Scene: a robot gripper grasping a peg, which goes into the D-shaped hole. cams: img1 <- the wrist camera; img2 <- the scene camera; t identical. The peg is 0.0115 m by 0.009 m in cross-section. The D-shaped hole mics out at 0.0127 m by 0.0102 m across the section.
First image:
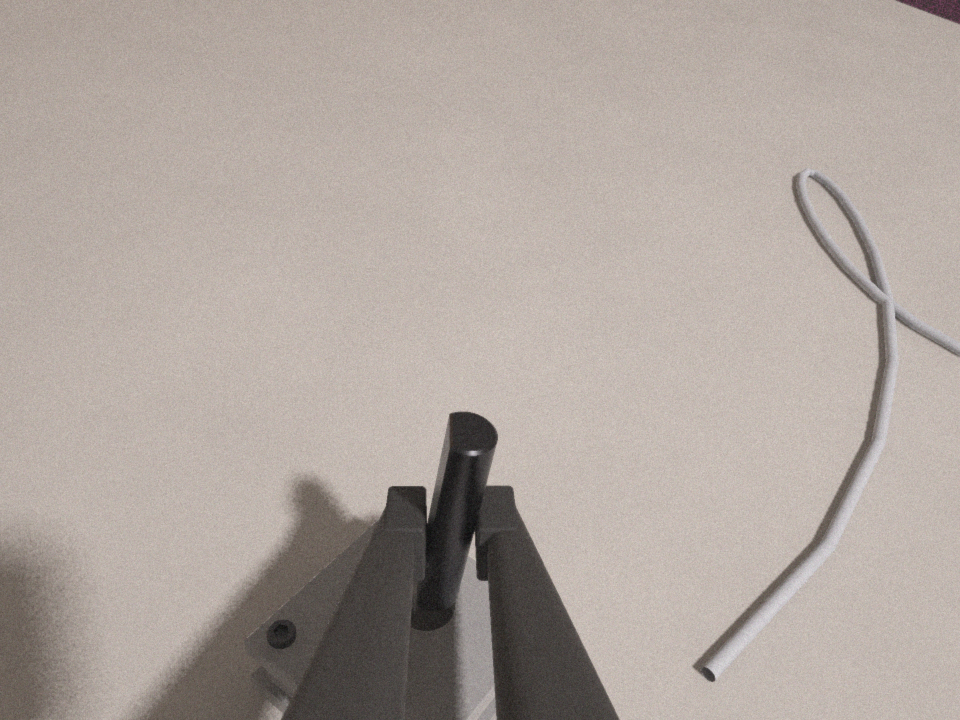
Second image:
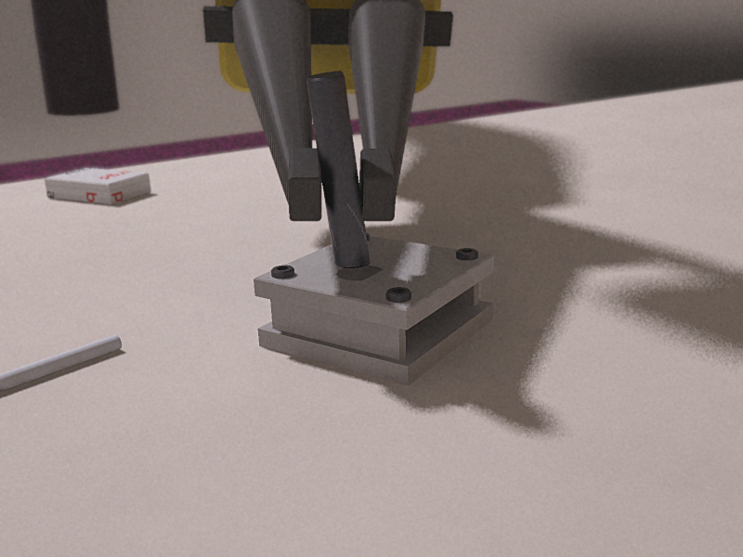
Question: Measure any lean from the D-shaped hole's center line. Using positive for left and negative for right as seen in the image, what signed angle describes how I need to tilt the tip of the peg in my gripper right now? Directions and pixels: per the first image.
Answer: -5°

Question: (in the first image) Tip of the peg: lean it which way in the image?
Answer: Right

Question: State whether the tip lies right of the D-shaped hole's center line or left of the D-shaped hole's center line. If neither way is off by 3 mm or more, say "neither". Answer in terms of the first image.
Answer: neither

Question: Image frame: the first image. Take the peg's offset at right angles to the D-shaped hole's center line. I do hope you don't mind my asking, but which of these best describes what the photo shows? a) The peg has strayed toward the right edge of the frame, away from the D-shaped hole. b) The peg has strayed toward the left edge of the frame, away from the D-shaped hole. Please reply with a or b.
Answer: a

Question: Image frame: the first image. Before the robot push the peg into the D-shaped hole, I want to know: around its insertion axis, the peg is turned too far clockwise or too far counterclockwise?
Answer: Too far counterclockwise

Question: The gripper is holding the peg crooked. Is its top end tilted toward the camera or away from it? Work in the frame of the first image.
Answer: away

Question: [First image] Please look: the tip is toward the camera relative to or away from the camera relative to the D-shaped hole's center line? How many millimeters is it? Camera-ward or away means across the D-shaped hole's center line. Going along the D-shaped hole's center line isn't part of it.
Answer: 1.3 mm away

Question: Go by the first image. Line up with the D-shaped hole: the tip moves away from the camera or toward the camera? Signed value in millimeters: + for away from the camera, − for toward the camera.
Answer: -1.3
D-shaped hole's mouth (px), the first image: (426, 605)
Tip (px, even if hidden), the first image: (431, 589)
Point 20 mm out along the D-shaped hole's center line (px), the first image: (429, 548)
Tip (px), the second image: (356, 260)
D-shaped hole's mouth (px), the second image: (360, 272)
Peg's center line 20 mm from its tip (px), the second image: (345, 186)
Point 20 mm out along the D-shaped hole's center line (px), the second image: (357, 198)
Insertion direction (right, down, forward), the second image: [0.03, 0.95, 0.32]
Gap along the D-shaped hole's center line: 3.8 mm
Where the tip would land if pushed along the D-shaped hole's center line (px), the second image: (357, 274)
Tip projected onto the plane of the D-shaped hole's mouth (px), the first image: (431, 600)
